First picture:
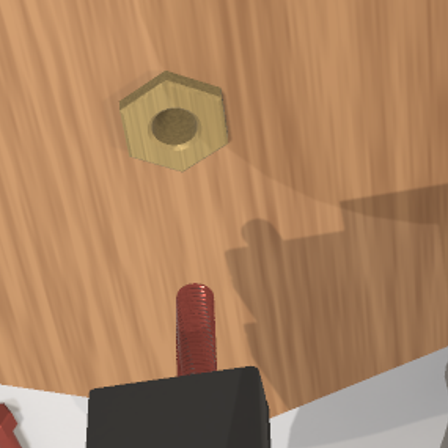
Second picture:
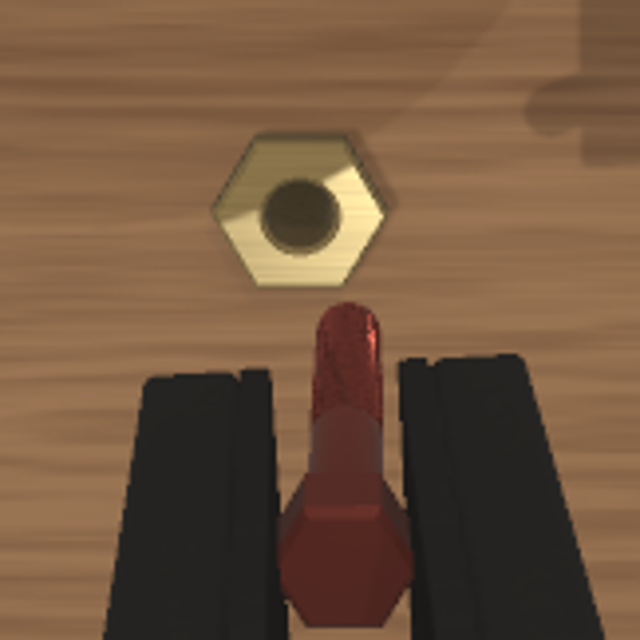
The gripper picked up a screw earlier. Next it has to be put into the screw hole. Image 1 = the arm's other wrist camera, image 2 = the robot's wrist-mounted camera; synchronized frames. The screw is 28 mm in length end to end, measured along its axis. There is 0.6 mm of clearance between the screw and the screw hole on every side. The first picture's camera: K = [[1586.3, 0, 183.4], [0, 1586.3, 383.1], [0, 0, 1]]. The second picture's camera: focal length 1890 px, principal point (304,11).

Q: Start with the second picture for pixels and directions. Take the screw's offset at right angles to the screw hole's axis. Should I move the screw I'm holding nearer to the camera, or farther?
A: I should move it farther.
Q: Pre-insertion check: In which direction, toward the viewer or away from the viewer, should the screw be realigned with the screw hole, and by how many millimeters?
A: Away from the viewer, 0.8 mm
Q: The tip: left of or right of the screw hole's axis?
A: Right
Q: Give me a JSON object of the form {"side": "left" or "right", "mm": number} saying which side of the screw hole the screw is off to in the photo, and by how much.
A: {"side": "right", "mm": 2.6}
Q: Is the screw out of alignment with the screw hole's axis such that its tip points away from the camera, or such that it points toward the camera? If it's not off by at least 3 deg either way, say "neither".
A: neither
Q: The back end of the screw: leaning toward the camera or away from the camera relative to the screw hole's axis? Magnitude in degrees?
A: Away, 1 deg
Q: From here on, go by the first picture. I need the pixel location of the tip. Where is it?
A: (195,296)
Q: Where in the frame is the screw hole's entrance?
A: (174,129)
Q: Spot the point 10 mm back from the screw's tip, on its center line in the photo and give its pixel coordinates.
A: (196,364)
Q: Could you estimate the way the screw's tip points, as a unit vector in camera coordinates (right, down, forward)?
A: [-0.01, -0.70, 0.71]
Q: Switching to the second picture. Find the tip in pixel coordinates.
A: (348,331)
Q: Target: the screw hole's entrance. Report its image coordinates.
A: (300,216)
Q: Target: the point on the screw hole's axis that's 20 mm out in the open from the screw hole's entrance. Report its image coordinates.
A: (306,319)
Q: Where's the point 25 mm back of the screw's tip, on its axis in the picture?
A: (343,540)
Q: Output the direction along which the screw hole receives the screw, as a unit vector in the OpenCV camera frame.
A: [-0.02, -0.22, 0.98]
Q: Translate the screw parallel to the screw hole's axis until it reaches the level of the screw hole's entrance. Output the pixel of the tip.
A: (334,203)
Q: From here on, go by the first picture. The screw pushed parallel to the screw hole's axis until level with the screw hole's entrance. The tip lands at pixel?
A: (186,145)
